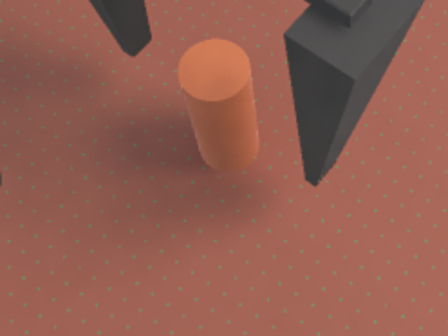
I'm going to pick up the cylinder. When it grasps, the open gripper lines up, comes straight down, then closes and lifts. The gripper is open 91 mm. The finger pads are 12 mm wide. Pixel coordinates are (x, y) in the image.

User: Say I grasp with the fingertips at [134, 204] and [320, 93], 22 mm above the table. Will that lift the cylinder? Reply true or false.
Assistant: true
